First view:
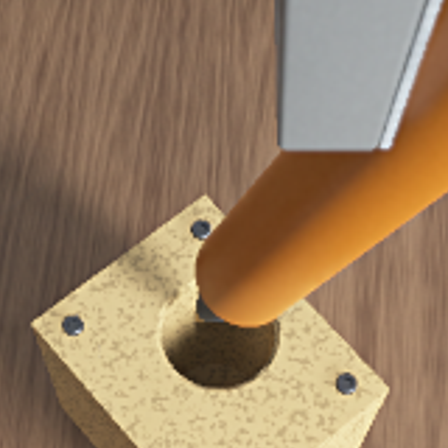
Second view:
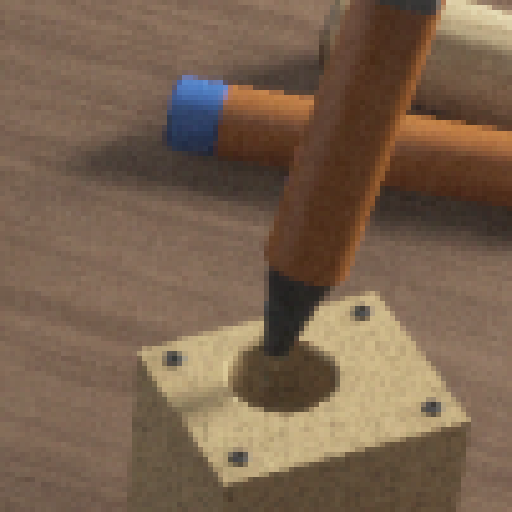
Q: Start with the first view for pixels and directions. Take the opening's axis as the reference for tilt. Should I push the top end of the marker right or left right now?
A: Left
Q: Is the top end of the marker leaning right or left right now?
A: Right
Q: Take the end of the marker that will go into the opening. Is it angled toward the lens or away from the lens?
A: Away from the lens
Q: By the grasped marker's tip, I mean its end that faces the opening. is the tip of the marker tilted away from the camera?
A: yes
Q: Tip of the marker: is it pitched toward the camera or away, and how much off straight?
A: Away, 9°
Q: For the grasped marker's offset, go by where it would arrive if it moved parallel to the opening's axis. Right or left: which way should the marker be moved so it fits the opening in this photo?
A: right
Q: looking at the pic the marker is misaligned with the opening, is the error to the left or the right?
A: to the left
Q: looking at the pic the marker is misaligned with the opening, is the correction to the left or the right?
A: to the right
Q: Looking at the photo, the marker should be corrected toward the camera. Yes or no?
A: Yes
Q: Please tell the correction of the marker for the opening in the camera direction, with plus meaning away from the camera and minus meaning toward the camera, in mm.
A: -2.6 mm
